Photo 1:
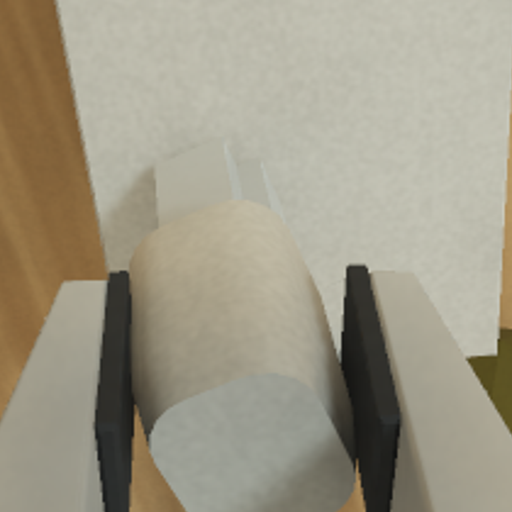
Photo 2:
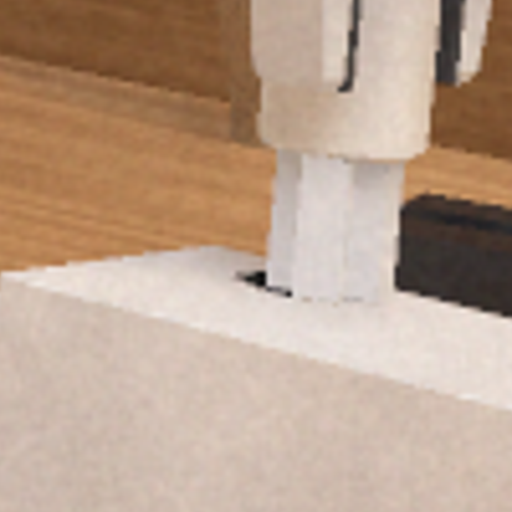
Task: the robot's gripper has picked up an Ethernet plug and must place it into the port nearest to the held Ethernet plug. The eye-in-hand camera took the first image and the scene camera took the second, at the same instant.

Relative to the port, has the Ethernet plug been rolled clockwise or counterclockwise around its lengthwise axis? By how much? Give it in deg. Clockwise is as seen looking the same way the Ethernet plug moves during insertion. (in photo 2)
Counterclockwise, 18 degrees

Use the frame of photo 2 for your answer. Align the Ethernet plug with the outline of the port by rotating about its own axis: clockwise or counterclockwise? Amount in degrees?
Clockwise, 18 degrees

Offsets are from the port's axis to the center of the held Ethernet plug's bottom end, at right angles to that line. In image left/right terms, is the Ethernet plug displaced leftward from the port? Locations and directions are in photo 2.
No

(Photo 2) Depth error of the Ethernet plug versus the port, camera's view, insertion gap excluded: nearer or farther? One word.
nearer

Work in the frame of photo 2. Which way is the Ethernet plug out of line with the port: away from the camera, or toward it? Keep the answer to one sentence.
It is out of line toward the camera.

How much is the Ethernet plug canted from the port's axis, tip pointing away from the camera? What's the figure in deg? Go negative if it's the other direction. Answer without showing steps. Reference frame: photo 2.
3

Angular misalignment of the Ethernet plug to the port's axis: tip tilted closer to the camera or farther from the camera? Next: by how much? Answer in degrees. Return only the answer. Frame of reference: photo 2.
Farther, 3 degrees
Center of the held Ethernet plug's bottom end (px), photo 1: (214, 201)
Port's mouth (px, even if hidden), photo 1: (205, 241)
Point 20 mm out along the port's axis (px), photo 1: (207, 369)
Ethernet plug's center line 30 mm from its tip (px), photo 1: (246, 409)
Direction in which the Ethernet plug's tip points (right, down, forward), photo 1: [-0.08, -0.57, 0.82]
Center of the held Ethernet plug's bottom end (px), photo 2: (329, 290)
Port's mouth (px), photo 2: (297, 286)
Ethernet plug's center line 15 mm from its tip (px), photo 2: (342, 145)
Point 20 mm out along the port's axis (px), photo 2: (323, 93)
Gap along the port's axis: 0.7 mm
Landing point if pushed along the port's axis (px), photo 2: (328, 296)
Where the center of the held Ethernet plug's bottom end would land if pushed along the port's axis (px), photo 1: (214, 197)
